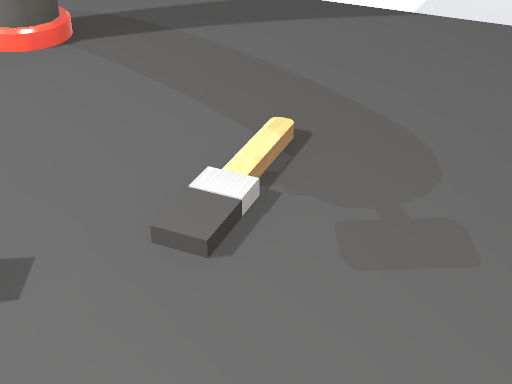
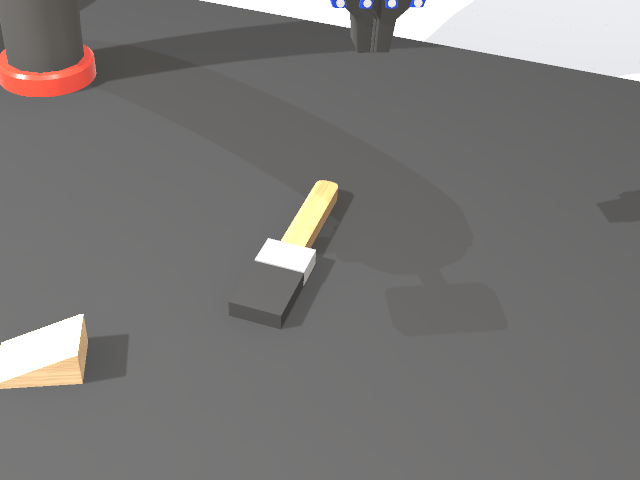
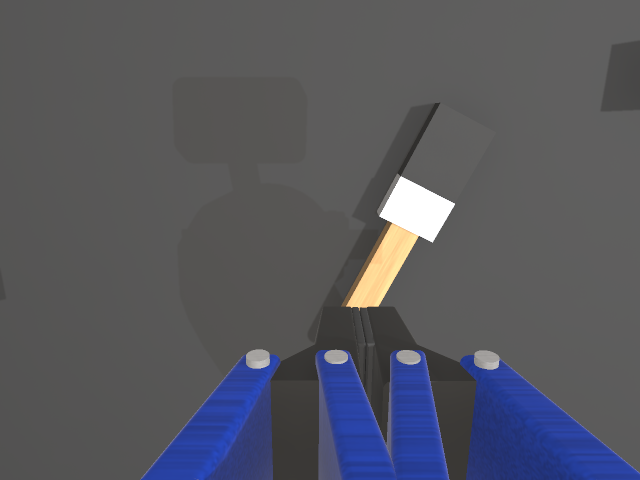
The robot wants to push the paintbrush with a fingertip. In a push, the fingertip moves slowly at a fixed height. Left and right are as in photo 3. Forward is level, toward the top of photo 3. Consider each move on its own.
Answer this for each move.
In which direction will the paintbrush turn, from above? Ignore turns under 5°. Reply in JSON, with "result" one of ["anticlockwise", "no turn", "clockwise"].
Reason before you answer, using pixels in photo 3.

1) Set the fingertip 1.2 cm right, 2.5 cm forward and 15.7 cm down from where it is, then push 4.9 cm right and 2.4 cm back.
Center of mass: [406, 223]
Path: [358, 173] to [440, 214]
Looking along the push, its line passes 1.4 cm left of the center of mass.
Pushing on the left turns it clockwise.
Answer: {"result": "clockwise"}

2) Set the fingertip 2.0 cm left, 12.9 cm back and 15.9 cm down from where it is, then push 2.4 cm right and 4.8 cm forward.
Center of mass: [406, 223]
Path: [306, 402] to [341, 338]
The line of the push goes through the center of mass.
That leaves almost no lever to turn it.
Answer: {"result": "no turn"}

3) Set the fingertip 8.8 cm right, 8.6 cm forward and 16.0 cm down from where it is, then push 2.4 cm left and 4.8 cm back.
Center of mass: [406, 223]
Path: [499, 62] to [448, 150]
The line of the push goes through the center of mass.
That leaves almost no lever to turn it.
Answer: {"result": "no turn"}

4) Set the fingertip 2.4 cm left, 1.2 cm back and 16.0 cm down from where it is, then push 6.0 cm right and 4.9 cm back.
Center of mass: [406, 223]
Path: [296, 233] to [392, 307]
Looking along the push, its line passes 4.7 cm right of the center of mass.
Pushing on the right turns it counterclockwise.
Answer: {"result": "anticlockwise"}

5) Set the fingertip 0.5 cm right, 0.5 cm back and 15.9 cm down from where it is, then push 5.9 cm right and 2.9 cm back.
Center of mass: [406, 223]
Path: [344, 224] to [439, 270]
Looking along the push, its line passes 1.7 cm right of the center of mass.
Pushing on the right turns it counterclockwise.
Answer: {"result": "anticlockwise"}
